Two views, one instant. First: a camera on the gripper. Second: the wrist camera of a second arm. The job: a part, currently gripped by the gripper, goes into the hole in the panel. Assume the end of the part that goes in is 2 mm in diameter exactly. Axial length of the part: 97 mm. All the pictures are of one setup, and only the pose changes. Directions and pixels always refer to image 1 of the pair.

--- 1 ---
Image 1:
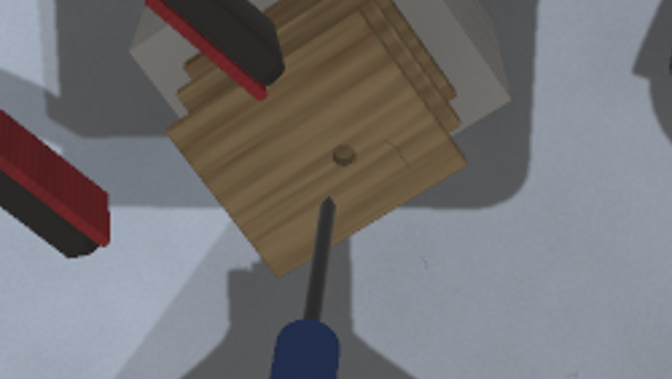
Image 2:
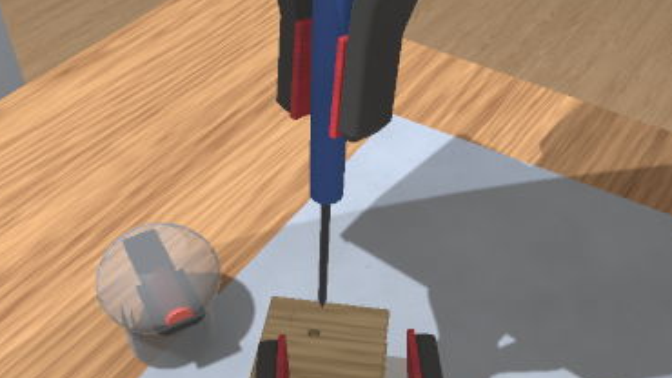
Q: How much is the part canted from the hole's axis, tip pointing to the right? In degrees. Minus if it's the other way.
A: 3
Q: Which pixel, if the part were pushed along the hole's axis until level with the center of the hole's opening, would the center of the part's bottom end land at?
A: x=330, y=165
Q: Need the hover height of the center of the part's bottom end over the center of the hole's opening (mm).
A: 9.9 mm

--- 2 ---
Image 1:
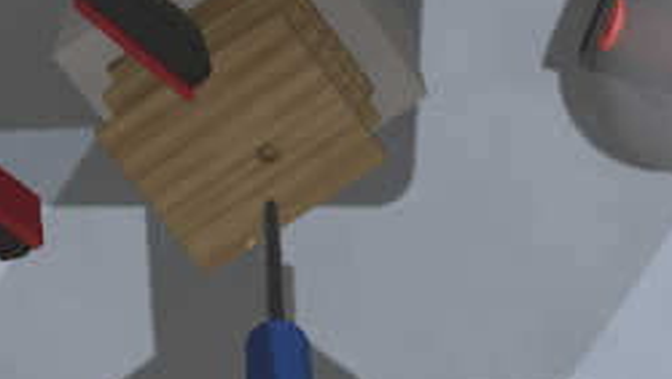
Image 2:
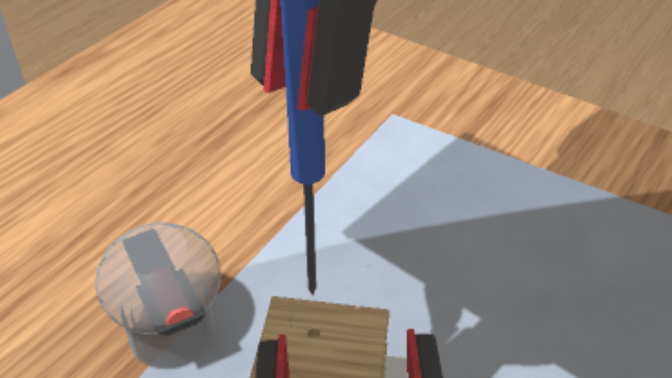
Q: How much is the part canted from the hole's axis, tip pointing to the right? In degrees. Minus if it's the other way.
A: 0
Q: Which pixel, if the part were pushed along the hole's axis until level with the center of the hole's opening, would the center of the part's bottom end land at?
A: x=268, y=154
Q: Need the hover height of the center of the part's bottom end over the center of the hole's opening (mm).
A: 13.9 mm
